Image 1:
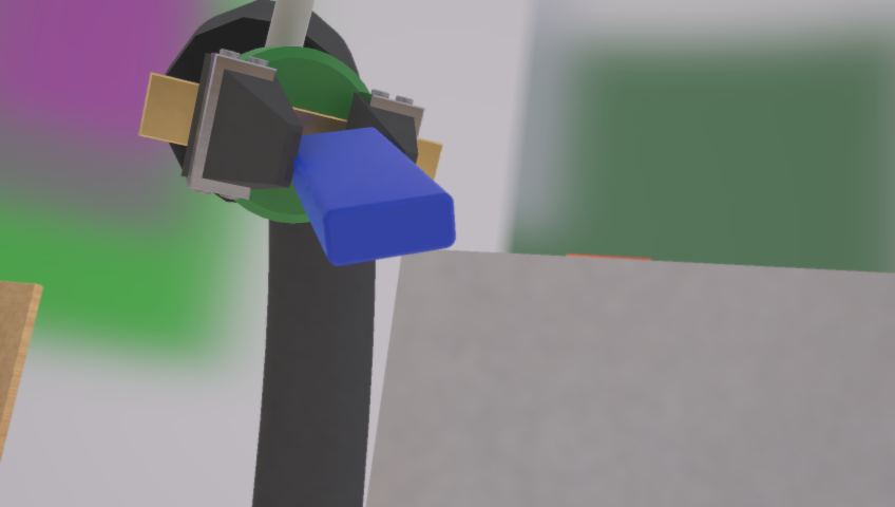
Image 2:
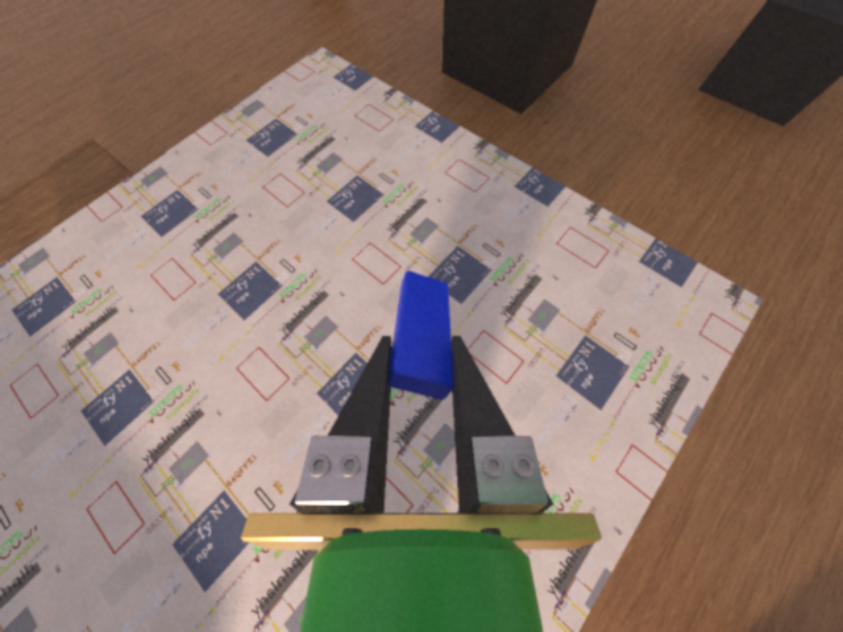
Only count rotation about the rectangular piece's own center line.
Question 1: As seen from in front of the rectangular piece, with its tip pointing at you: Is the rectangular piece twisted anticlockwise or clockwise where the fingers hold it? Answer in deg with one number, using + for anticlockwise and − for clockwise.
21
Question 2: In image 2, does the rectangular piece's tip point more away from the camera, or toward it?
away
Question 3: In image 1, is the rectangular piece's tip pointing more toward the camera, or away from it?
toward
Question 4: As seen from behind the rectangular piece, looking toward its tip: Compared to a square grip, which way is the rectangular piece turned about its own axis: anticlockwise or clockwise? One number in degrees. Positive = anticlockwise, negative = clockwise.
-21
